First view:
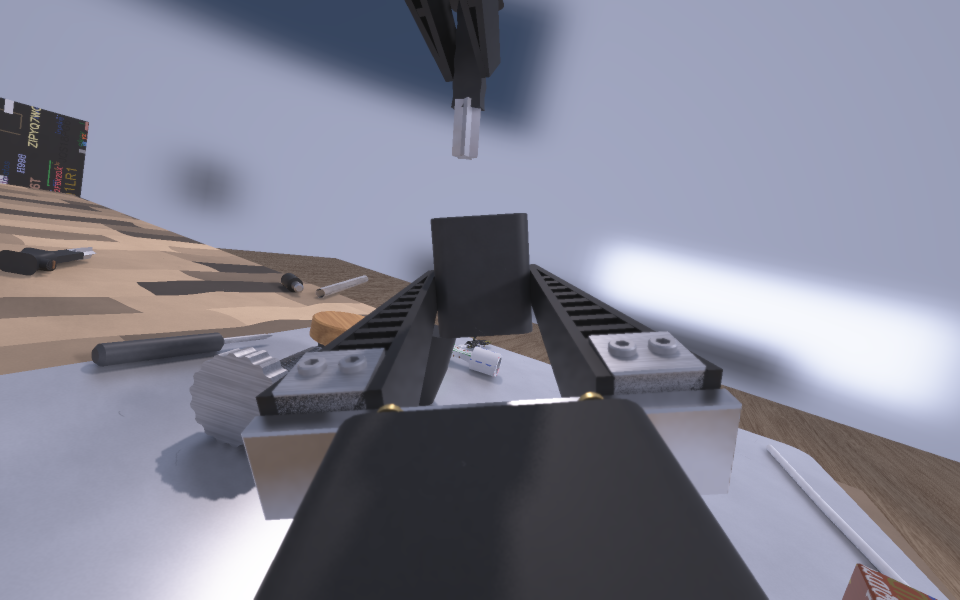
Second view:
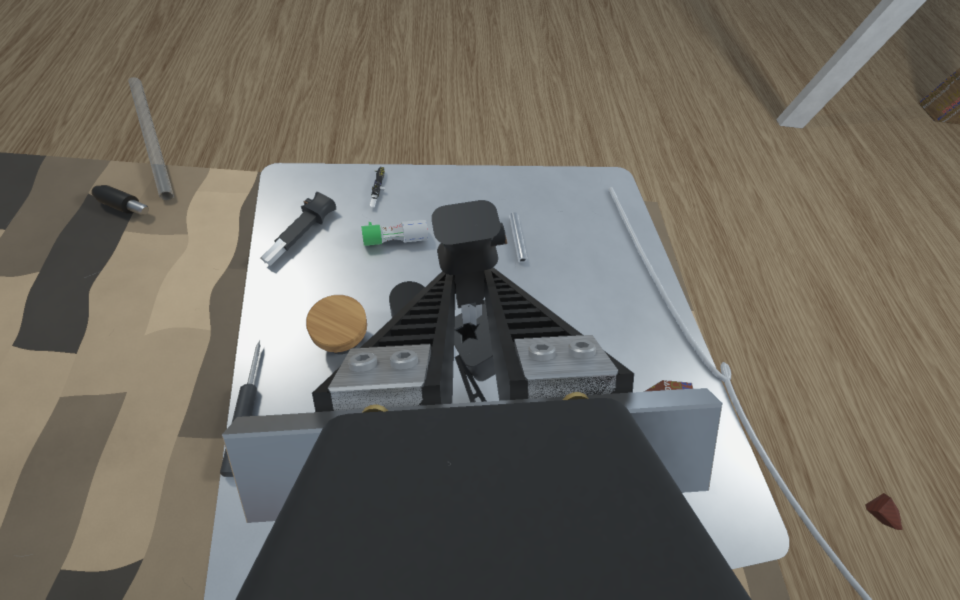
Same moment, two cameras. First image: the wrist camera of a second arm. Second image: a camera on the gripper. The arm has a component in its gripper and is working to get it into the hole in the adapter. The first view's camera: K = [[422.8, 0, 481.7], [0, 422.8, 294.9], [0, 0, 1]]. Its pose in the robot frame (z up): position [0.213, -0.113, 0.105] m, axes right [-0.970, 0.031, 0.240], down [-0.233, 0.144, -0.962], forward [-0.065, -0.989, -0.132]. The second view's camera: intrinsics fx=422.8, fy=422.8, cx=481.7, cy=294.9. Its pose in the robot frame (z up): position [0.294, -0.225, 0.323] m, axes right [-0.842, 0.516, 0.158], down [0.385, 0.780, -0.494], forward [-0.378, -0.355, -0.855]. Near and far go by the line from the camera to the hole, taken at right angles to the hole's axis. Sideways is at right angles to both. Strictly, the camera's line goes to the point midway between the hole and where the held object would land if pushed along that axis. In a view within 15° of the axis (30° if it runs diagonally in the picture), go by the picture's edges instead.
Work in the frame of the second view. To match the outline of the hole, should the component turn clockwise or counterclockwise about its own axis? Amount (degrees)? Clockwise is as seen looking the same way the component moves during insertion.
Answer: 19° counterclockwise
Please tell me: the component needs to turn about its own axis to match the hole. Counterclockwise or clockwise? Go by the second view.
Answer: counterclockwise
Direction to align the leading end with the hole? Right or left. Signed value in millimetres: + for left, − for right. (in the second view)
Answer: +4.8
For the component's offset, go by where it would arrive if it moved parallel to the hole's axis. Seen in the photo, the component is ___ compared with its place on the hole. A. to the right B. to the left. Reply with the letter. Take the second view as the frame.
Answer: A
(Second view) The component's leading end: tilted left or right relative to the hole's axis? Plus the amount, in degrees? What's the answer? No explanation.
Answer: 7° left
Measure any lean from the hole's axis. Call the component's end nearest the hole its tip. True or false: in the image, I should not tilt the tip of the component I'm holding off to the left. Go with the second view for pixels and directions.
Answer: True
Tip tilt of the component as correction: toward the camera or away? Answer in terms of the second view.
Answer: As correction, the tip should be tilted 2° away from the camera.
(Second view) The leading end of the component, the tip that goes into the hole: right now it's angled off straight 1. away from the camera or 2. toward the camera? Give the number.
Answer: 2
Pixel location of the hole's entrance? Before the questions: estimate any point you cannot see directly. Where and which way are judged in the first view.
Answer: [458, 218]
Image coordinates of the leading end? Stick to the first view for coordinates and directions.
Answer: [464, 157]
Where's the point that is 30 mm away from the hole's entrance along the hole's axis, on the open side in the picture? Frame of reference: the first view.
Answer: [453, 145]
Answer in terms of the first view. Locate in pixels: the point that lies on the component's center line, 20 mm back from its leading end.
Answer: [468, 107]
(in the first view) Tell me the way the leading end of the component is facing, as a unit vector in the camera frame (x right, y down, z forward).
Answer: [-0.07, 0.99, 0.12]
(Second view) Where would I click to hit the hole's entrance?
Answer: [467, 331]
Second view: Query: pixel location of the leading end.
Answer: [471, 316]
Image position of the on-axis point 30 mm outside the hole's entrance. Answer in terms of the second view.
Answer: [459, 314]
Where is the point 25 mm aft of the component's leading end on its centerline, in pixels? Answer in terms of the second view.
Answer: [469, 295]
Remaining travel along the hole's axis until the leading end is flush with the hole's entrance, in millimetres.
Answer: 24.5 mm
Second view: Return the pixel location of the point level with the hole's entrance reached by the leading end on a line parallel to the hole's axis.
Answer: [476, 330]
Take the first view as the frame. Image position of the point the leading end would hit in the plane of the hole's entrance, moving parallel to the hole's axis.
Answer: [468, 217]
